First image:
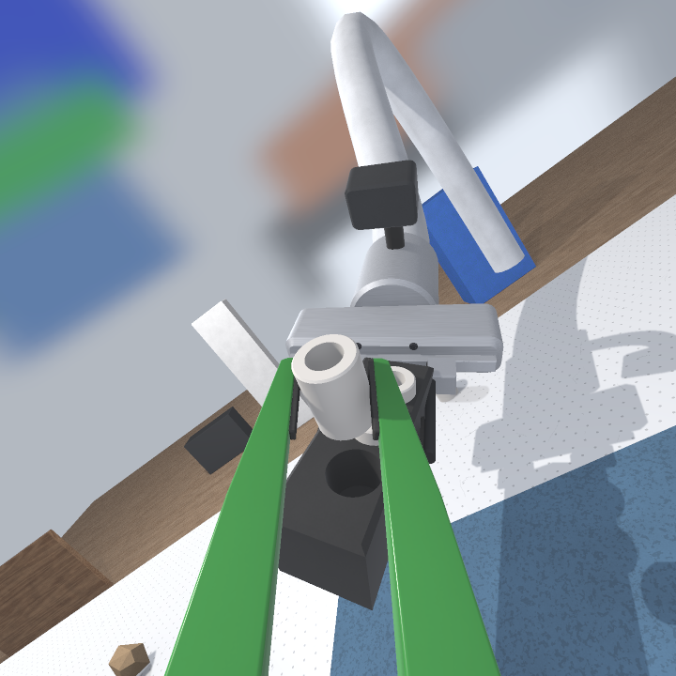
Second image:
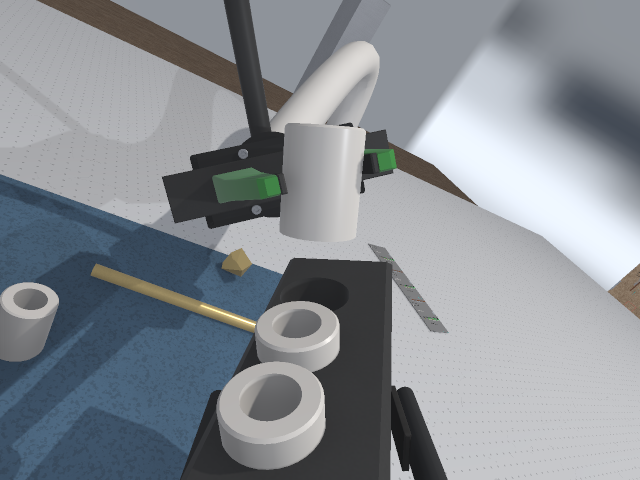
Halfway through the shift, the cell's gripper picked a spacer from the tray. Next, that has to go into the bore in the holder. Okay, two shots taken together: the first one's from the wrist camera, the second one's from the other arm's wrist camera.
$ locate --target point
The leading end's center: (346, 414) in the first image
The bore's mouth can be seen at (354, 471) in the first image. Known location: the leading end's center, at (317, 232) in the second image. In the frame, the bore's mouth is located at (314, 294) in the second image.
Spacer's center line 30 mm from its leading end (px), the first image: (324, 358)
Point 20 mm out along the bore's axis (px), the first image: (349, 435)
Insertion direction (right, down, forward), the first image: [0.11, 0.86, 0.50]
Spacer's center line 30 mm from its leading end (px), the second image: (325, 129)
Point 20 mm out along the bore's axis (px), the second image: (312, 240)
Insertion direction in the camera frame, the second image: [0.04, 0.91, 0.41]
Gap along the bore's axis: 25.1 mm
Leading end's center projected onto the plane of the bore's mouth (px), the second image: (320, 303)
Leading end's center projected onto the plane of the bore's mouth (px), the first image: (352, 460)
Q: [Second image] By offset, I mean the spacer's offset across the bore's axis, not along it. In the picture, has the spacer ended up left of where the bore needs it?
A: No
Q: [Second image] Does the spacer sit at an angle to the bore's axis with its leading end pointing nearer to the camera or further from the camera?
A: Nearer
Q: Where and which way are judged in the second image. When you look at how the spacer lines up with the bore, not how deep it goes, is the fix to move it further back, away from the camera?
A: Yes
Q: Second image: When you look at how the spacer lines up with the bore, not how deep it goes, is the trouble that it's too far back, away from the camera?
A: No
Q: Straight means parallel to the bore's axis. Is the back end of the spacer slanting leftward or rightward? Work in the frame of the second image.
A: It slants rightward.
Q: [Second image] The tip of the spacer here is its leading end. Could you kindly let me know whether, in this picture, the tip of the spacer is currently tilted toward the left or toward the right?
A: The tip is tilted toward the left.
